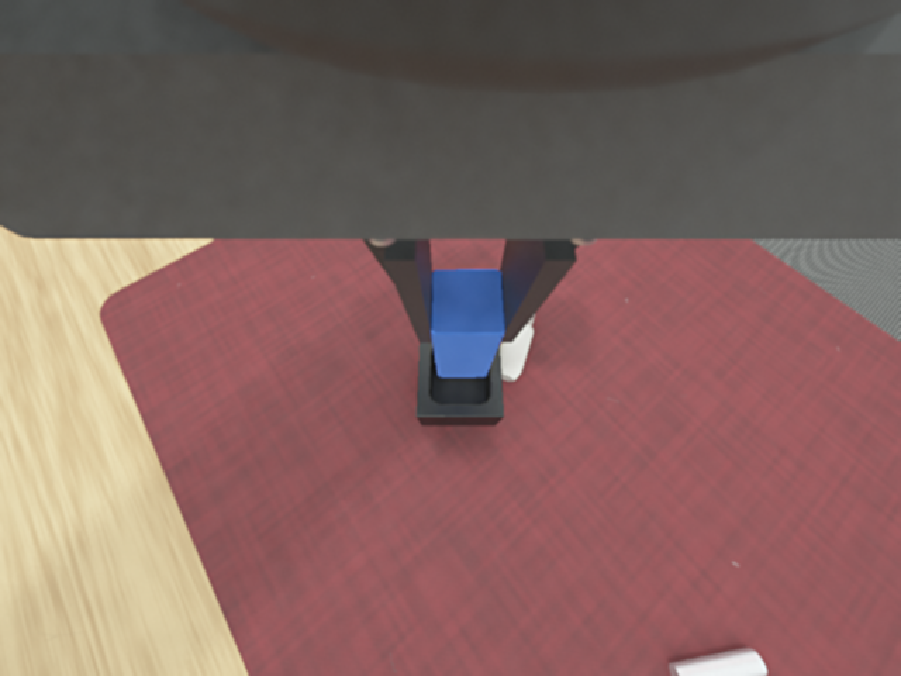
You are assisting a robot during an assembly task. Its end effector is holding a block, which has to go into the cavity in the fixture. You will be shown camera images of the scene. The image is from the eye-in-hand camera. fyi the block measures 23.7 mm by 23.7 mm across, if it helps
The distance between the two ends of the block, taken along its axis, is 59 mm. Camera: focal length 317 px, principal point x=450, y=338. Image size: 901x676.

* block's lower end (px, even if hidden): x=462, y=353
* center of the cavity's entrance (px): x=459, y=373
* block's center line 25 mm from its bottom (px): x=463, y=336
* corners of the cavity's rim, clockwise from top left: x=430, y=345, x=488, y=346, x=490, y=403, x=429, y=403
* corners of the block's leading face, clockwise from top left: x=439, y=332, x=483, y=332, x=485, y=376, x=439, y=376
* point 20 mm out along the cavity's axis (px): x=461, y=361
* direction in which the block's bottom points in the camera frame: [0.01, 0.34, 0.94]
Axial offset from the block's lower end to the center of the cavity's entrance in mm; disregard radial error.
Can't tell exactly from this far: roughly 9 to 27 mm. A closer look would settle it.
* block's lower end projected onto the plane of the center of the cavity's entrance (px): x=461, y=361
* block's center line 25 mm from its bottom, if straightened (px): x=464, y=333
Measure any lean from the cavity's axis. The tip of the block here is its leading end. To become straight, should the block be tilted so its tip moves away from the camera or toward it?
It should be tilted so its tip moves toward the camera.
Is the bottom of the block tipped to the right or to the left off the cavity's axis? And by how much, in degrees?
0°
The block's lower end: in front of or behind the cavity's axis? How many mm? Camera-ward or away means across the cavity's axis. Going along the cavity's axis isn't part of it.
6.8 mm behind
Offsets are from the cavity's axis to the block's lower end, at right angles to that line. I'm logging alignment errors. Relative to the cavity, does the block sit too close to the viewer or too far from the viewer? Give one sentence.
It sits too far from the viewer.
